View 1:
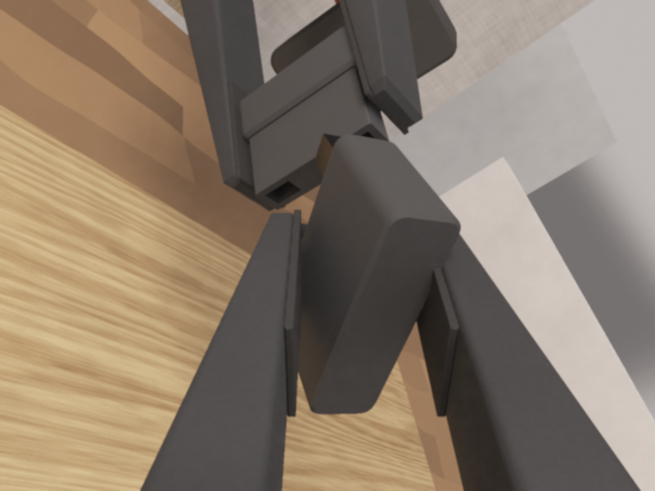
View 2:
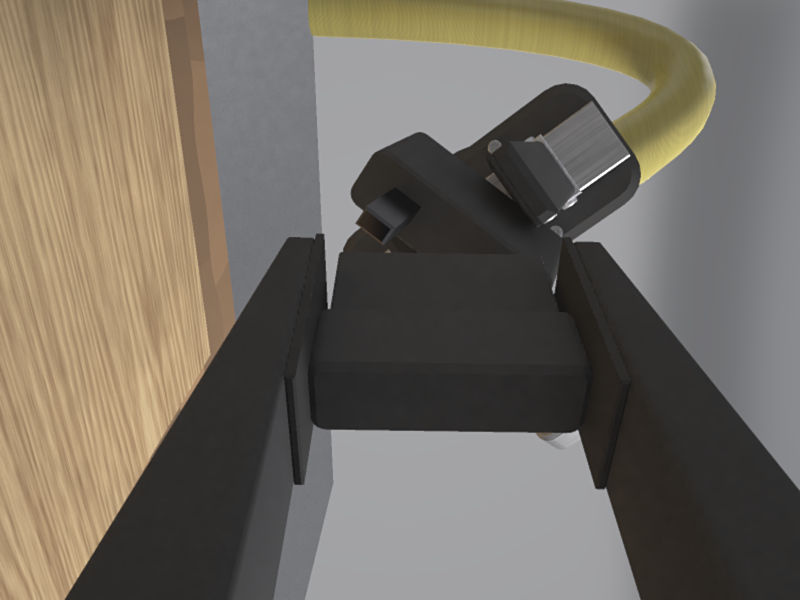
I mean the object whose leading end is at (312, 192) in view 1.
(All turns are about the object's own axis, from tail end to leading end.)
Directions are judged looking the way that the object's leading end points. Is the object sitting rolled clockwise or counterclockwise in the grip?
clockwise
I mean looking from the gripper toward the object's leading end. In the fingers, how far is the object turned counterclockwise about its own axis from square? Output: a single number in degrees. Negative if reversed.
-17
